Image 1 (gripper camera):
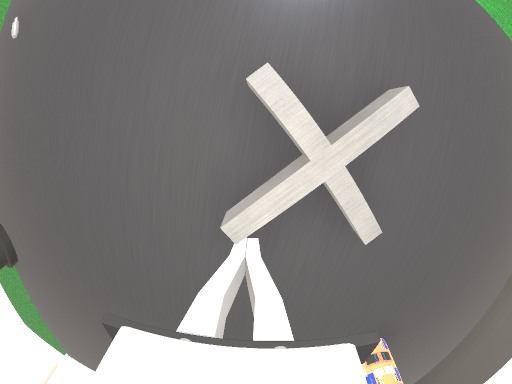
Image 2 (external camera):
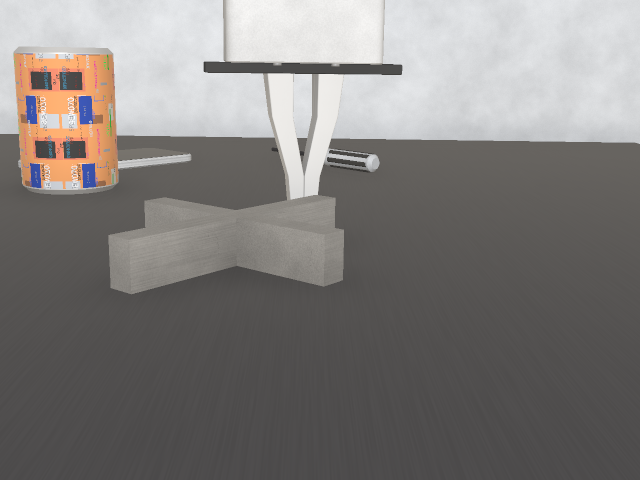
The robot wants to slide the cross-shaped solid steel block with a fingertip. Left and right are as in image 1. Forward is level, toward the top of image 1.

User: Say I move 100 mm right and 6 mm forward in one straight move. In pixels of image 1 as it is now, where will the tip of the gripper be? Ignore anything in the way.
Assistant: [379, 236]

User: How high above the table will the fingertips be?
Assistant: 14 mm

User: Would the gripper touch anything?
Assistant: Yes.
